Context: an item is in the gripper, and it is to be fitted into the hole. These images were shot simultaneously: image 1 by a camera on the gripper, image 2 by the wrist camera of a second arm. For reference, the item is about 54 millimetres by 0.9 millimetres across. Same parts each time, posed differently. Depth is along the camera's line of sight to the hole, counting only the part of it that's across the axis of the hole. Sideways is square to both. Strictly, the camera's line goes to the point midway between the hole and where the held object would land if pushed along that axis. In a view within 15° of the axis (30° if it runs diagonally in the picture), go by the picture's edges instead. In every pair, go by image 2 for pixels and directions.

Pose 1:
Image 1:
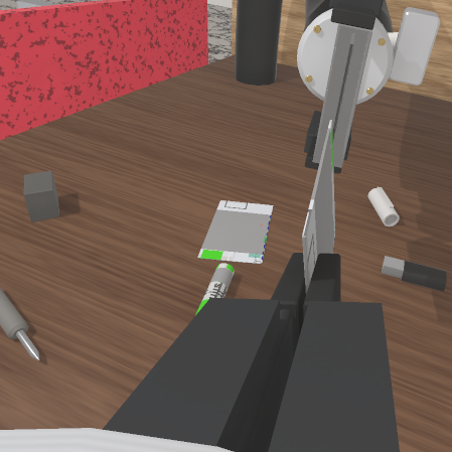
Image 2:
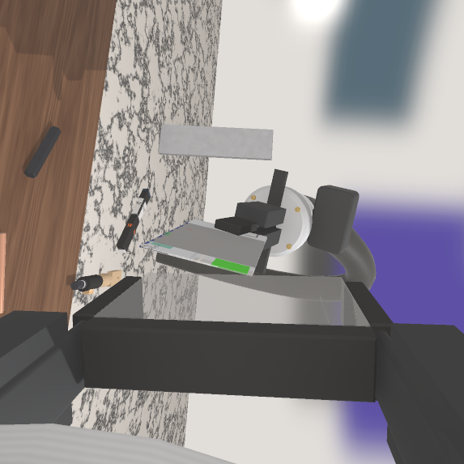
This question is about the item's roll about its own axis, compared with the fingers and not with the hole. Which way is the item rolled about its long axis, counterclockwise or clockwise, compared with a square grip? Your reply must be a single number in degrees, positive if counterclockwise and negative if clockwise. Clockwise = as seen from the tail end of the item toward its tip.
0.0

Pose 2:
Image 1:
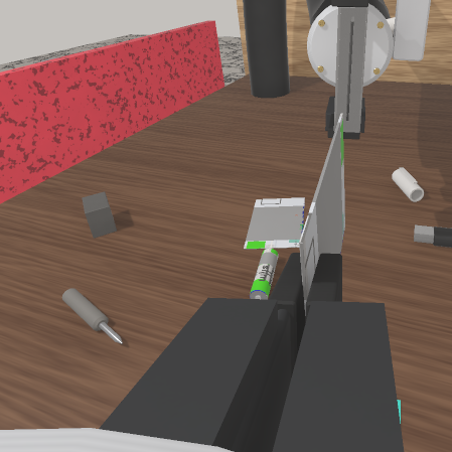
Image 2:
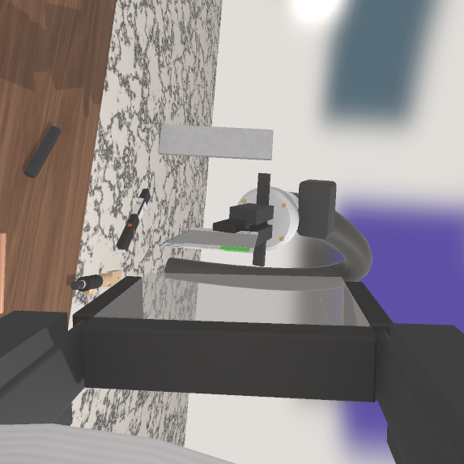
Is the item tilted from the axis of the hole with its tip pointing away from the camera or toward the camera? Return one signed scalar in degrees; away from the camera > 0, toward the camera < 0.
-3.8
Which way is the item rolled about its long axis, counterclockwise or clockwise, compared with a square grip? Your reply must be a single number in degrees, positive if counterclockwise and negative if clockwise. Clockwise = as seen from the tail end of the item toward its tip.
0.0

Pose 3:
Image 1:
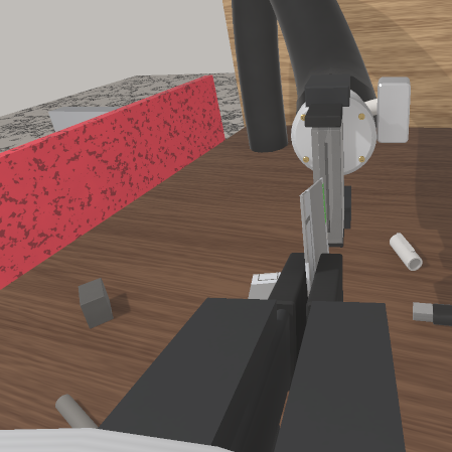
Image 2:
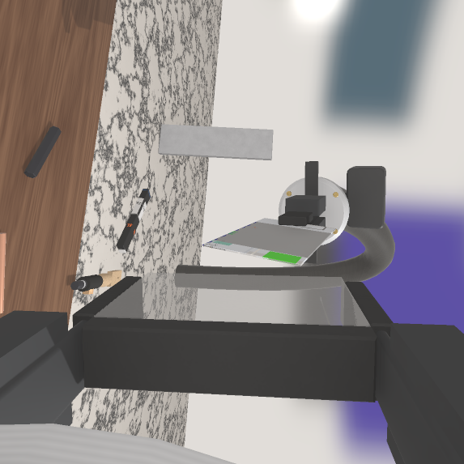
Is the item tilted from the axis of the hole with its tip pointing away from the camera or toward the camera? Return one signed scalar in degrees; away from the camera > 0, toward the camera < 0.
7.7
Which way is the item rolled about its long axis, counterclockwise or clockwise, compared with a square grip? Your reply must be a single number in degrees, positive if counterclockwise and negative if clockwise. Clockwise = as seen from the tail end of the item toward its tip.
4.4
